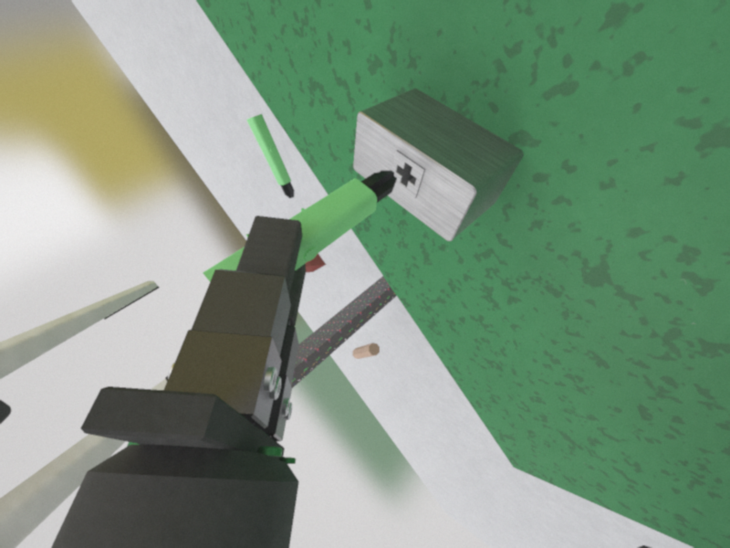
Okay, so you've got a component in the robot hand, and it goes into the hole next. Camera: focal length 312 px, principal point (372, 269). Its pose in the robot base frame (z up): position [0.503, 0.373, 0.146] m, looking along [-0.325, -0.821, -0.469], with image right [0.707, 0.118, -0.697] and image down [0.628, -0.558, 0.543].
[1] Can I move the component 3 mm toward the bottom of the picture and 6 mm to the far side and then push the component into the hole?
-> No. Swing the component's tail end 2° toward the top of the picture and 5° to the near side, pivoting on its tip. Then make that move, and guide it straight in.
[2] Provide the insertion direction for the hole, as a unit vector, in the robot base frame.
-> [0.00, 0.00, -1.00]
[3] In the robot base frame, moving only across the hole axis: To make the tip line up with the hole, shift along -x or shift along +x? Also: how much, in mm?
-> 1 mm -x
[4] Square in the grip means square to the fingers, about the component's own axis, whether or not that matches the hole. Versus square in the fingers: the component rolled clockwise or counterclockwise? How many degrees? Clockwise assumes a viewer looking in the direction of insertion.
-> 0°
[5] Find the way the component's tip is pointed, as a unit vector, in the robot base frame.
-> [0.01, 0.09, -1.00]
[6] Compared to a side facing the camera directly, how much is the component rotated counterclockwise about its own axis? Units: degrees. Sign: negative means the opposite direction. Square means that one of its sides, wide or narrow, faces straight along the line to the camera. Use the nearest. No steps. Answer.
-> +34
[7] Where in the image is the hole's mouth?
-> (405, 175)
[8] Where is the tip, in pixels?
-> (392, 176)
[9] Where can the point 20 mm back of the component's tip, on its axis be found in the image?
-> (359, 198)
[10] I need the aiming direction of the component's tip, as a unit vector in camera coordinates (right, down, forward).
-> [0.71, -0.58, 0.39]
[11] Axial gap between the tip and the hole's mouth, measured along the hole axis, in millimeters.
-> 12 mm
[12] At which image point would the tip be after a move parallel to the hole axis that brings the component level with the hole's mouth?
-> (410, 165)
